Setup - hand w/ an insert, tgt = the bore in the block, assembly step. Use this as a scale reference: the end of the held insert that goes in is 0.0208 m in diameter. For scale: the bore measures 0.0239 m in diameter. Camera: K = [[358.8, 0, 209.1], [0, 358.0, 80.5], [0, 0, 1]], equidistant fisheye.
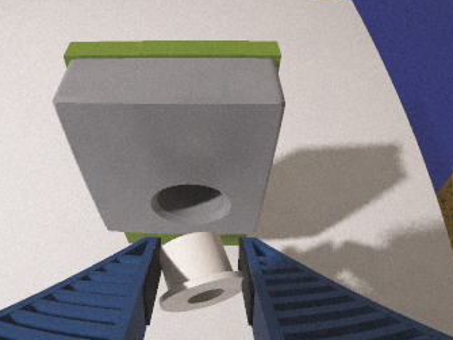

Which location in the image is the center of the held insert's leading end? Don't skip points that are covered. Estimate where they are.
[189, 247]
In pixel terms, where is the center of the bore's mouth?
[190, 206]
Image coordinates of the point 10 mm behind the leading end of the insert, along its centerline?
[198, 274]
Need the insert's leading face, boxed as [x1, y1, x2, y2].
[157, 231, 220, 261]
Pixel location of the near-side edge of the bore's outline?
[191, 187]
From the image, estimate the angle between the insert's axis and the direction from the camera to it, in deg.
66.8
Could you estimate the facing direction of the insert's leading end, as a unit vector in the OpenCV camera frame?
[-0.31, -0.61, 0.73]
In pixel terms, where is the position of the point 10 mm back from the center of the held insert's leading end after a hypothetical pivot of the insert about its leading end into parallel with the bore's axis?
[188, 276]
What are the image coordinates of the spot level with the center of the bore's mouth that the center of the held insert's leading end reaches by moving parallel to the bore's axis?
[190, 205]
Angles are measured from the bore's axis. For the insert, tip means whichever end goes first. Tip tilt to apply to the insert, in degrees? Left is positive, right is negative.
-17.3°
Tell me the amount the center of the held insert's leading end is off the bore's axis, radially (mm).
0.3
